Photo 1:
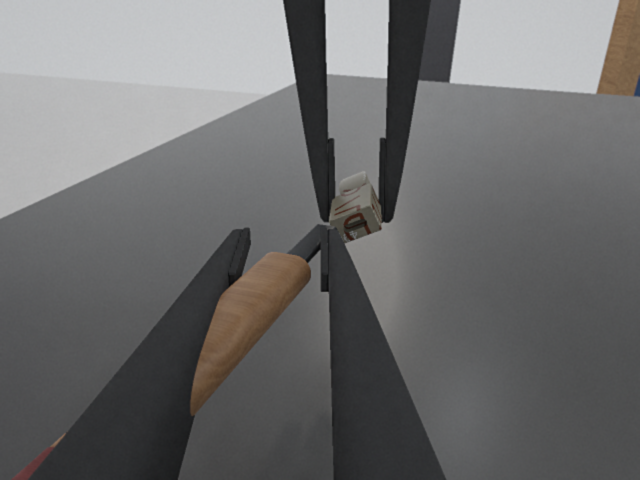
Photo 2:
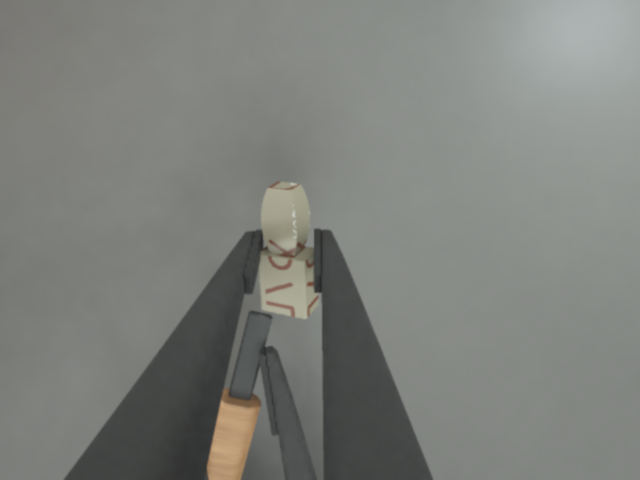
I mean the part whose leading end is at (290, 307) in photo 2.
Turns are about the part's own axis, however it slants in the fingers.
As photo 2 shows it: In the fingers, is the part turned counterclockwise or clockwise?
Clockwise
